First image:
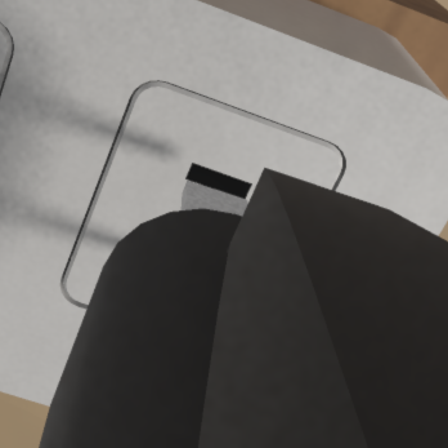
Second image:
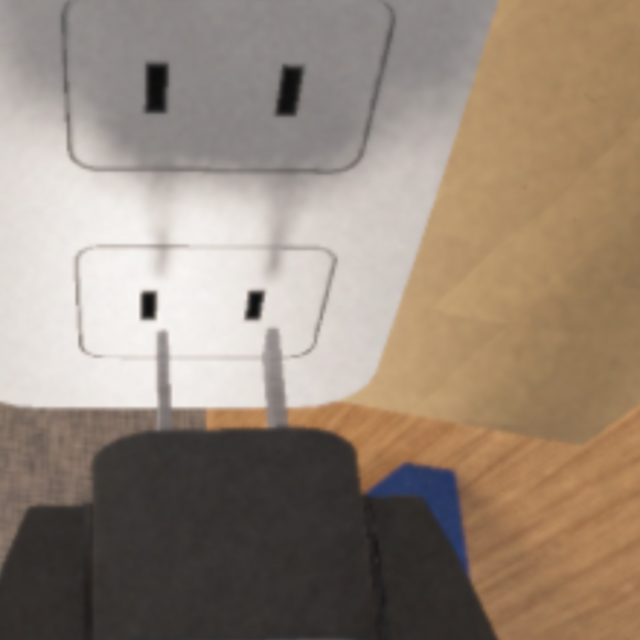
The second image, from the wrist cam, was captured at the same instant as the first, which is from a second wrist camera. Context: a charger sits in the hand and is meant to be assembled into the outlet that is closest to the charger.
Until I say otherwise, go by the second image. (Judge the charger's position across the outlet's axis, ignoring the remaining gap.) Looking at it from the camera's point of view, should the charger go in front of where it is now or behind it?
behind
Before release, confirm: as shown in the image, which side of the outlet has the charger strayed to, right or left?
Right
